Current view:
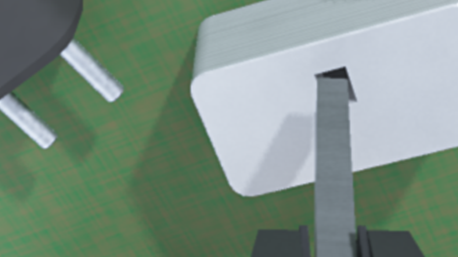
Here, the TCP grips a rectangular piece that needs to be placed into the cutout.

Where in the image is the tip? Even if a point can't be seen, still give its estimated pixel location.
x=331, y=95
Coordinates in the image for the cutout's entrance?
x=335, y=88
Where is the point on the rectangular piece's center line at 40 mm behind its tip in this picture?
x=334, y=239
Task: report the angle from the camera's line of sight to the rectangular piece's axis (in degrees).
32 deg
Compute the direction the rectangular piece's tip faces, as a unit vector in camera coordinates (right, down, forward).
[0.09, -0.49, 0.87]
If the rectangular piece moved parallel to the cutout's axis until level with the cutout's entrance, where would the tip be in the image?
x=329, y=76
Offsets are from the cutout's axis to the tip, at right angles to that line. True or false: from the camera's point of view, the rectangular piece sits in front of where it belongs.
True
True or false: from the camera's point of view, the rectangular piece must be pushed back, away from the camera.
True
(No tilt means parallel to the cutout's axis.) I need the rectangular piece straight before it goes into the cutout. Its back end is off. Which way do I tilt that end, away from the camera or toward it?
Away from the camera.
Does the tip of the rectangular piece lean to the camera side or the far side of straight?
It leans to the far side, by 2°.
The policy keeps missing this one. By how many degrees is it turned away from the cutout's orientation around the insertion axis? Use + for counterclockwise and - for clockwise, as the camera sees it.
-19°
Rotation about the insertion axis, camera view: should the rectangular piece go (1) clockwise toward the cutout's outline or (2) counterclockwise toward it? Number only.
2
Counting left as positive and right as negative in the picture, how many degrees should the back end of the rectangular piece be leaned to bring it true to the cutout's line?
-2°
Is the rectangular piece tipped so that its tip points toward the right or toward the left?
Its tip points toward the right.
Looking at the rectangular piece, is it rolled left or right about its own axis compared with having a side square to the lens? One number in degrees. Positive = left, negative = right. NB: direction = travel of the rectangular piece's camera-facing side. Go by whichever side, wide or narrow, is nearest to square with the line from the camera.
-4
